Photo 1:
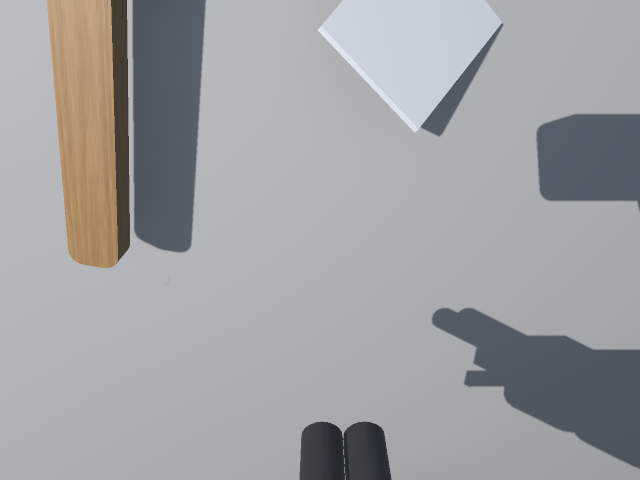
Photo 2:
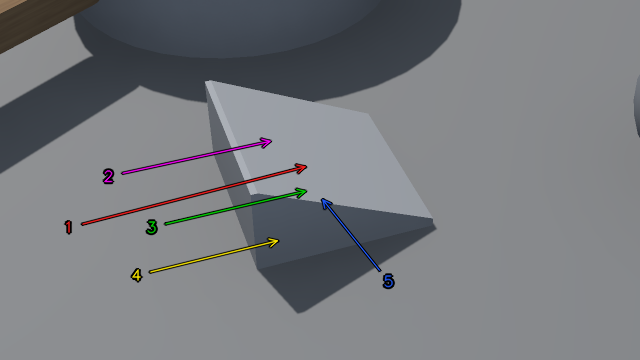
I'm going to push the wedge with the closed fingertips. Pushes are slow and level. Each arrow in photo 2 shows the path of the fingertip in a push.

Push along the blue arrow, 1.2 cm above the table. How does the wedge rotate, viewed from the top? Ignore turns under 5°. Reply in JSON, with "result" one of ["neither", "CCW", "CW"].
{"result": "neither"}

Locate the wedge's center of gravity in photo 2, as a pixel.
(294, 169)
